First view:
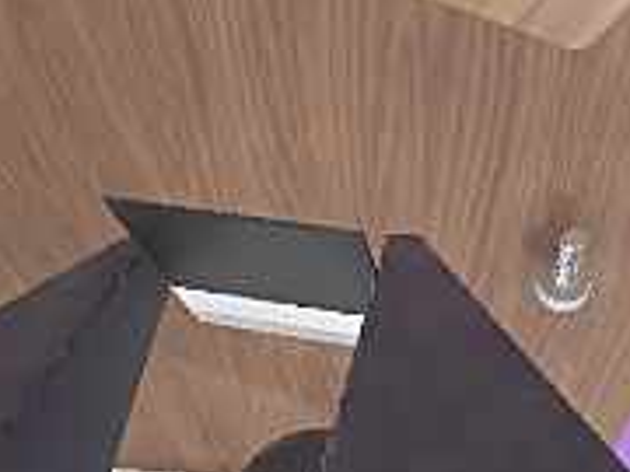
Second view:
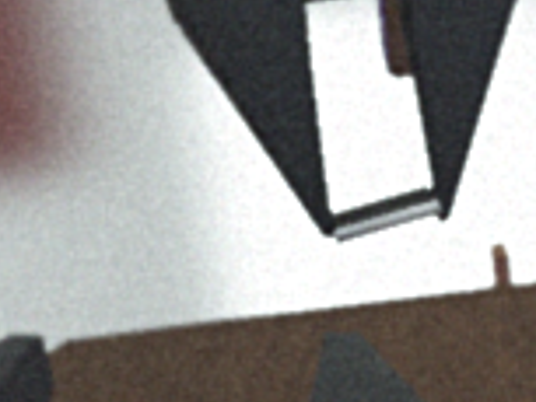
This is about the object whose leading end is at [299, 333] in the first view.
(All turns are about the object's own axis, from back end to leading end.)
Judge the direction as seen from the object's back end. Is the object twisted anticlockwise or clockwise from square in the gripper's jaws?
Clockwise
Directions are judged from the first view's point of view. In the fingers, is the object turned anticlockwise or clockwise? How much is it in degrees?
9° clockwise
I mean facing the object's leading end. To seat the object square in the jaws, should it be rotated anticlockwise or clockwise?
Clockwise
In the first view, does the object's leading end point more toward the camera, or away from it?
Away
